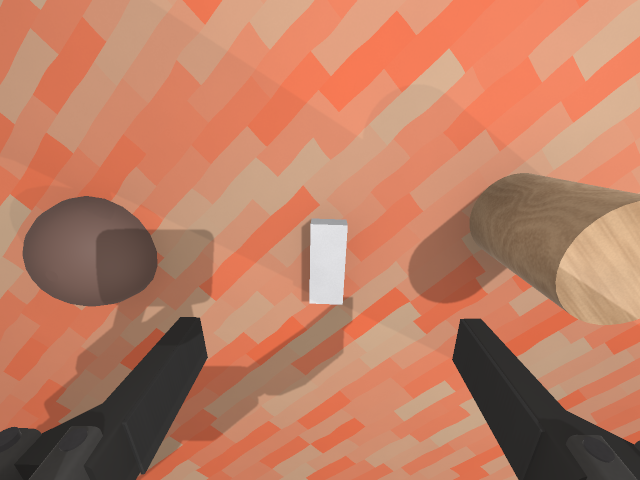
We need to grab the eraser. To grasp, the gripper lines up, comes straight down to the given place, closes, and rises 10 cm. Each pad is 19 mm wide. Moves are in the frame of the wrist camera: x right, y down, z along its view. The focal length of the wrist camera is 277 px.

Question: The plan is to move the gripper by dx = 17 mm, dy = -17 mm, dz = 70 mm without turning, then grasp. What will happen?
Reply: It's held firmly, and lifts cleanly.

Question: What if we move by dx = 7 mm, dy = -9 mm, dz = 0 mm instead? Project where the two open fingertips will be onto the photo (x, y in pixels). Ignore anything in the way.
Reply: [222, 313] and [473, 315]

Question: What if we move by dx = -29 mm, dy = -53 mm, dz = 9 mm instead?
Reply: [143, 200] and [372, 198]
